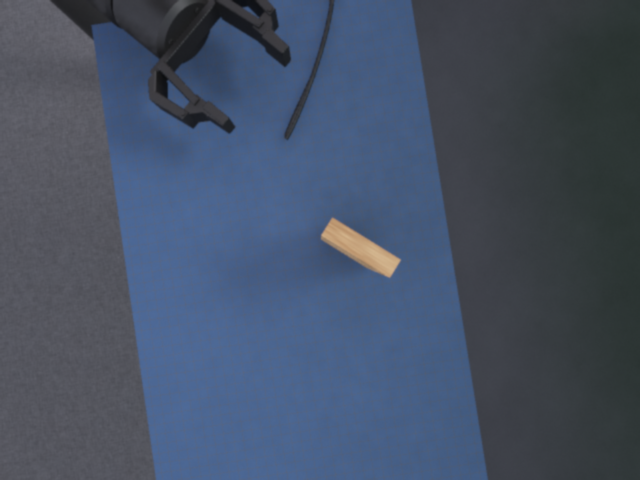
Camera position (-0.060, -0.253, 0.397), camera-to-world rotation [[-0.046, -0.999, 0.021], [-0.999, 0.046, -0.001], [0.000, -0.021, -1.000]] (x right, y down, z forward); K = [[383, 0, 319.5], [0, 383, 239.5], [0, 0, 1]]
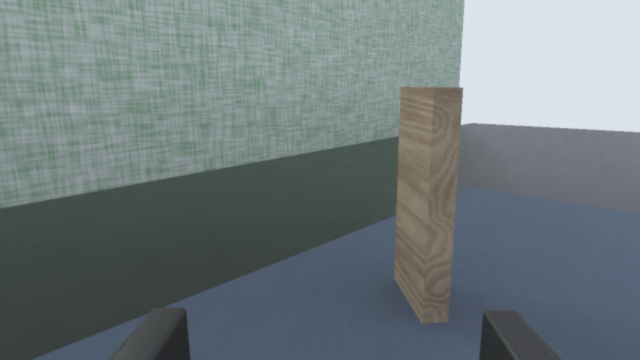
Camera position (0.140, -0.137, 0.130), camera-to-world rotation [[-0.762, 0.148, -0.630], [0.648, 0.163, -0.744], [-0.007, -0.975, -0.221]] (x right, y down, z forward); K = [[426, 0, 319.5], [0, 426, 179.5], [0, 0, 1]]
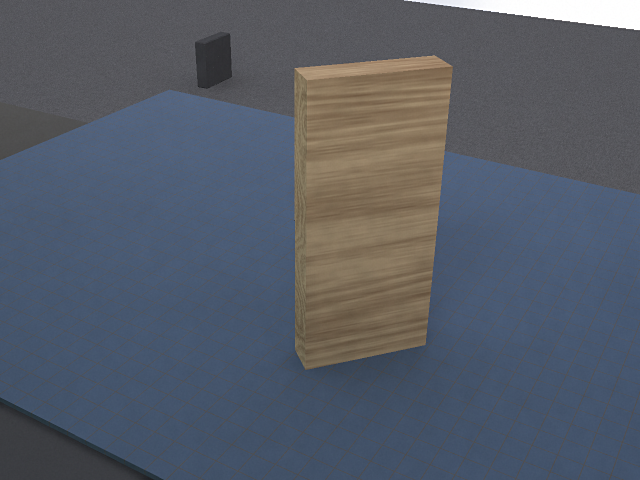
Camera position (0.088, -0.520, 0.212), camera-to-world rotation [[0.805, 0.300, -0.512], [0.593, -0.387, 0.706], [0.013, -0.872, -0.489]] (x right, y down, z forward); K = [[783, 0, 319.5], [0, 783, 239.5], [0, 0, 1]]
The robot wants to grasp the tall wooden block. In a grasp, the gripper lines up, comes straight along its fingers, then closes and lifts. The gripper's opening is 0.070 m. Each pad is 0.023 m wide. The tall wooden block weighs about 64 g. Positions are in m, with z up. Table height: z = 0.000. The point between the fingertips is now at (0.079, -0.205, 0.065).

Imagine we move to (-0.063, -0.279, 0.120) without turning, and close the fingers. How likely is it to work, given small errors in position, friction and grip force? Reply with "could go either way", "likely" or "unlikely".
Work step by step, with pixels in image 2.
Open fingertips: (370, 100) and (497, 99)
Their height above the table: 0.120 m
Way in: clear.
The fingers overlap it by 0.028 m from their tips.
Width at the pads: 0.017 m
Once gripped, the pads press on it head-on.
Weight: about 64 g
Center of mass: (423, 198)
The pads can hold that.
Answer: likely

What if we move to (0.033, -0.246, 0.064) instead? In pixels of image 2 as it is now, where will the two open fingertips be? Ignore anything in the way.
(259, 259) and (442, 260)

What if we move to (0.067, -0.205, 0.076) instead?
(230, 300) and (506, 302)

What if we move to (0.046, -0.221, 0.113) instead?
(261, 141) and (500, 140)

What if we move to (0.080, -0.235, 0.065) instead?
(145, 309) and (382, 311)

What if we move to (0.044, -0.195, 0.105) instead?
(325, 181) and (601, 181)
